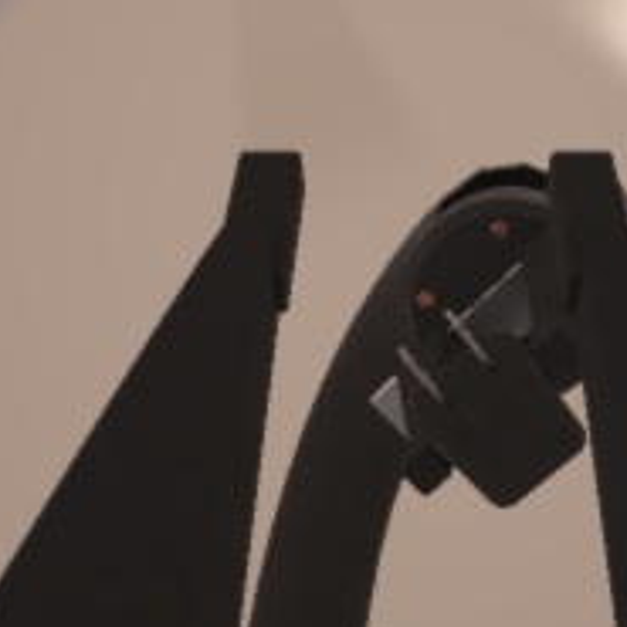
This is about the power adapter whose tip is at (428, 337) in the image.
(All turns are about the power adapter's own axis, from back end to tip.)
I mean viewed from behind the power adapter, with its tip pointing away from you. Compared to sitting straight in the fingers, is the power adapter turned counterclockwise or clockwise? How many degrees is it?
clockwise, 8°
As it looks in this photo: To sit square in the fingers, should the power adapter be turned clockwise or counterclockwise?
clockwise
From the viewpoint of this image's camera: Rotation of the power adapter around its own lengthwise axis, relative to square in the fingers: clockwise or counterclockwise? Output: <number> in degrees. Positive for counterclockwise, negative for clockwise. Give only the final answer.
8
